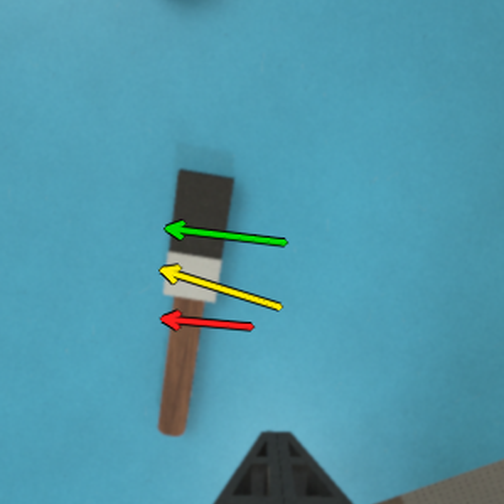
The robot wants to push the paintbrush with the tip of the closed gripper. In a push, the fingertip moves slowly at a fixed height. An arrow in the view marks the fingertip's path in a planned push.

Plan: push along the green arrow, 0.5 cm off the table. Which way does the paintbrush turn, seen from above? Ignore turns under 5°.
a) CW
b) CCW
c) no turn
b
